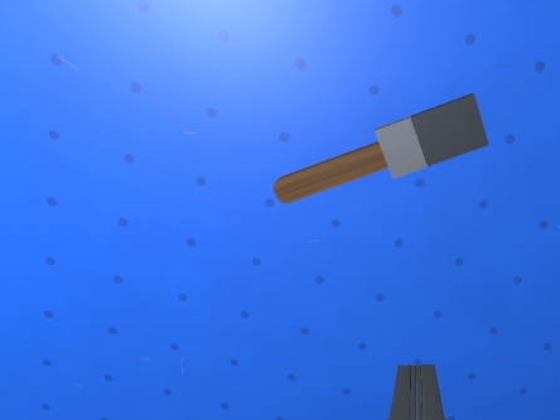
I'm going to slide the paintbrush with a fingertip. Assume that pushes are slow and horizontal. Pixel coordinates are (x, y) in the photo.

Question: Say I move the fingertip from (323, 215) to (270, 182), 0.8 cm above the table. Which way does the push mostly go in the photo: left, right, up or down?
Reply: left

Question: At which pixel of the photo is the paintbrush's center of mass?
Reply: (389, 152)

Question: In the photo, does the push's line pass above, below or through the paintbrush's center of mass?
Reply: Below it

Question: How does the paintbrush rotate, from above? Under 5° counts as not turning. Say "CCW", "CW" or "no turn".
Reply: CW
